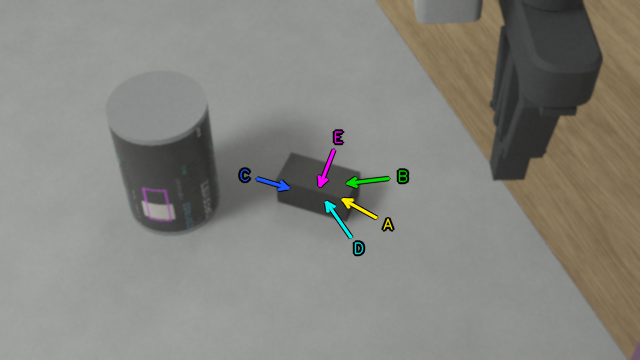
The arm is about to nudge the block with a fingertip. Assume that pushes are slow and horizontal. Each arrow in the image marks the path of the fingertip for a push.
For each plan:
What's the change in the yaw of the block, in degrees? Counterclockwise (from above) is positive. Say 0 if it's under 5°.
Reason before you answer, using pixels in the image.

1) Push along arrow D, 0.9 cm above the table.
Center of mass: (318, 187)
Path: (350, 237) to (326, 202)
The line of the push goes through the center of mass.
The fingertip meets that side 49° from head-on, so it slides along it, and the force ends up right of the center of mass.
That turns it counterclockwise.
Answer: 23
